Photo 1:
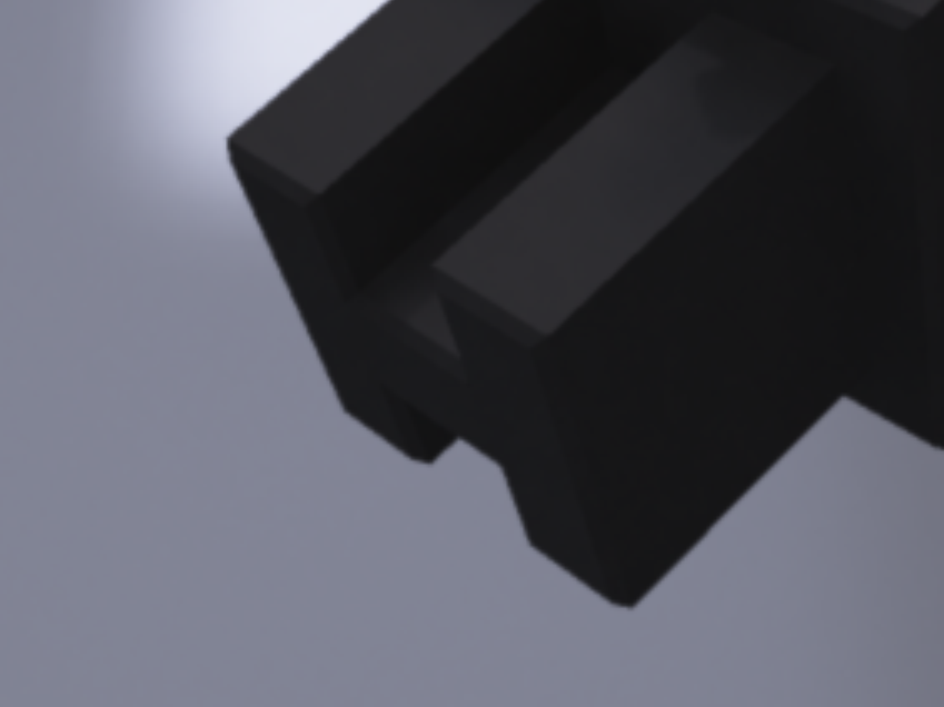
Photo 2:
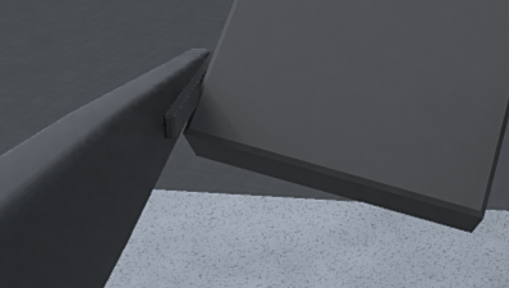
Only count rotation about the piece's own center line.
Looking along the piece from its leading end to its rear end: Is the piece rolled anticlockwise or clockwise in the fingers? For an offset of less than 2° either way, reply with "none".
Anticlockwise
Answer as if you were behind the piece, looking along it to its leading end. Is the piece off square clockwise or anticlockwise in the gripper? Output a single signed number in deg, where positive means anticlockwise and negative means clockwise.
-14
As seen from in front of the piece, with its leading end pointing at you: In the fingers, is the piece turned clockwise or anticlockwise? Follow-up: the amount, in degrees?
Anticlockwise, 14°
